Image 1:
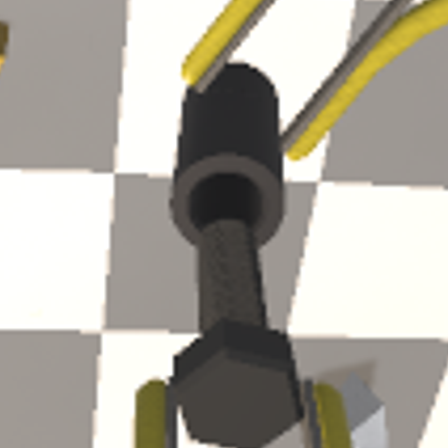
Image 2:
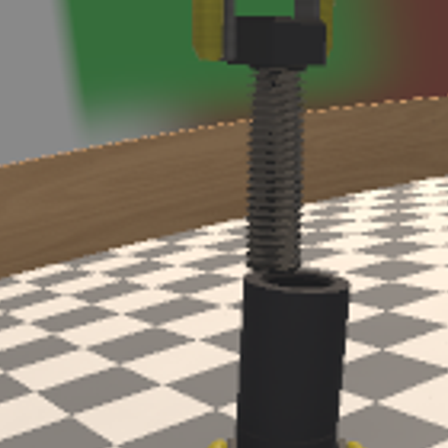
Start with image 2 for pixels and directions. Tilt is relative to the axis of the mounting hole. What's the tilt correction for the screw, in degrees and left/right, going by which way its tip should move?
2° left

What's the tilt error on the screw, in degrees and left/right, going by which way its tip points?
2° right

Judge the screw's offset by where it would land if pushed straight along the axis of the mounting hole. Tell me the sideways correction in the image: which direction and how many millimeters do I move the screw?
Right, 3 mm

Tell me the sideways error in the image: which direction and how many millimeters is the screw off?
Left, 3 mm

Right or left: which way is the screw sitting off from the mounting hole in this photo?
left

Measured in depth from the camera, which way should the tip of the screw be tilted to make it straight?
Toward the camera

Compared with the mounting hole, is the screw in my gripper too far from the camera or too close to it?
It's too far from the camera.

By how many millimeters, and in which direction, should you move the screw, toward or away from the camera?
4 mm toward the camera
